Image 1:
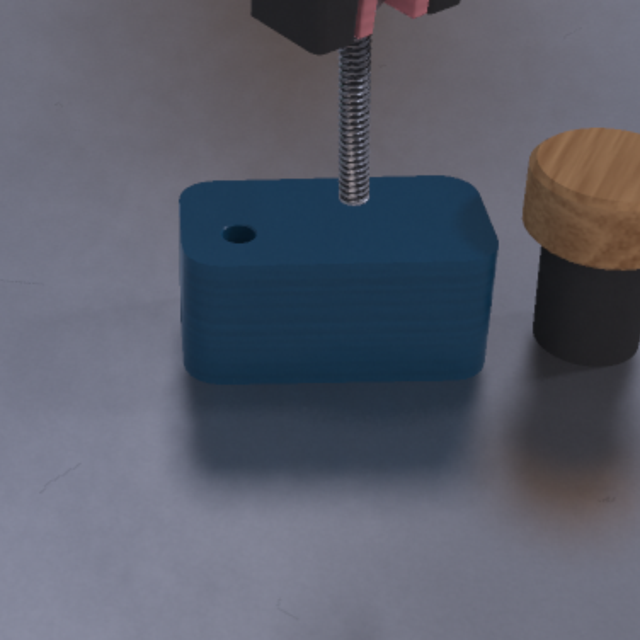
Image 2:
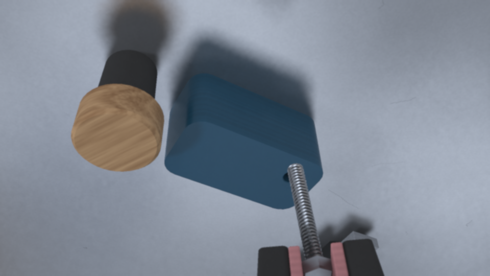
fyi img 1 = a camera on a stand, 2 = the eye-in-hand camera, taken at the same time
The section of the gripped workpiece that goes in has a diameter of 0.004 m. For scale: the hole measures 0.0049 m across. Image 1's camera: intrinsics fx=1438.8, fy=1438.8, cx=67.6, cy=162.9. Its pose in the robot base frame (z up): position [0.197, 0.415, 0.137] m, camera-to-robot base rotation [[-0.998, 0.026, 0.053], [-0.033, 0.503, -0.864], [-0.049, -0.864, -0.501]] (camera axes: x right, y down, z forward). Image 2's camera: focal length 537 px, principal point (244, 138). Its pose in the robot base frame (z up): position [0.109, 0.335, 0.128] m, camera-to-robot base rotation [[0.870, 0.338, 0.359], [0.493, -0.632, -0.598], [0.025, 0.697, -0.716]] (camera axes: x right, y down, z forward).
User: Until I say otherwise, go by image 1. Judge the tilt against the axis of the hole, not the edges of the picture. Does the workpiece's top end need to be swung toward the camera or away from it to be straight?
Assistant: The top end needs to be swung away from the camera.

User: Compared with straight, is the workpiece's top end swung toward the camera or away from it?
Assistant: The top end is swung toward the camera.

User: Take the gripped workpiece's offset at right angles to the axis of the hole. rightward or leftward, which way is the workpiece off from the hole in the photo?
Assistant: rightward

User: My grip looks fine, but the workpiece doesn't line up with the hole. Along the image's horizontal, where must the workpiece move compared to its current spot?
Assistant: To the left of it.

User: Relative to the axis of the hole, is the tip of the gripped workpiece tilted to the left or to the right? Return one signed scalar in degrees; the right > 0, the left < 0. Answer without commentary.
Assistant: 3

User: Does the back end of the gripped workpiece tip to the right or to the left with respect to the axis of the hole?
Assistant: left

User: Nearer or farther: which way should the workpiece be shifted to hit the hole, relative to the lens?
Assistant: Farther
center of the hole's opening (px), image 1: (238, 233)
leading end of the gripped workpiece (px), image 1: (353, 198)
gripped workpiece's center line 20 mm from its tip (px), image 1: (354, 60)
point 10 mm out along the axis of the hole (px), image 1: (239, 174)
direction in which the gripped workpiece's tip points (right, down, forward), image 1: [0.10, 0.84, 0.53]
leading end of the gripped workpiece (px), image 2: (295, 168)
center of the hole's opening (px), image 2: (291, 177)
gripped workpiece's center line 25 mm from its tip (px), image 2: (313, 253)
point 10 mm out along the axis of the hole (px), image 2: (294, 203)
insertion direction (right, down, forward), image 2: [-0.03, -0.70, 0.72]
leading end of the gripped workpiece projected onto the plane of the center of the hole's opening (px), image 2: (289, 120)
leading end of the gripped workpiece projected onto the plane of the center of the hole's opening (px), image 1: (347, 308)
